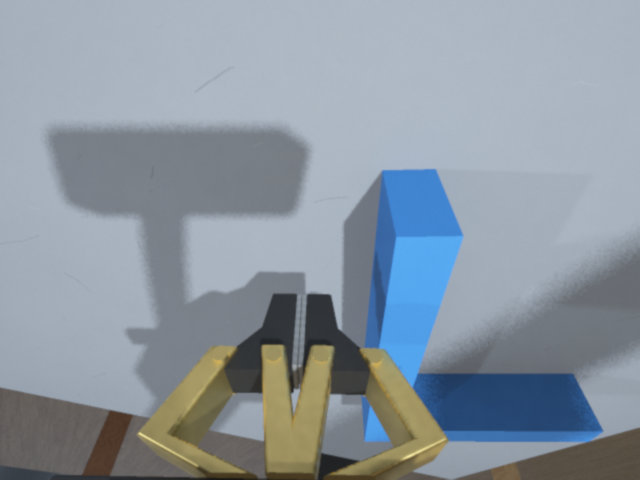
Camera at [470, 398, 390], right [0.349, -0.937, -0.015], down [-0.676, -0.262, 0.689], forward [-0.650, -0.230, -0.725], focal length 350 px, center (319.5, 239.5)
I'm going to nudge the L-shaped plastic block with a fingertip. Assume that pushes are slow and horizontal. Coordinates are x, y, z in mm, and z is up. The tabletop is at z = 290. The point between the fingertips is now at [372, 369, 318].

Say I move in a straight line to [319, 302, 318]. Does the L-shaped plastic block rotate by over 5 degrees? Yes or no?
No

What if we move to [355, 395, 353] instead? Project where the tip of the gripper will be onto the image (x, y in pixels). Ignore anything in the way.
[194, 417]

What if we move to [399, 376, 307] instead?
[309, 226]
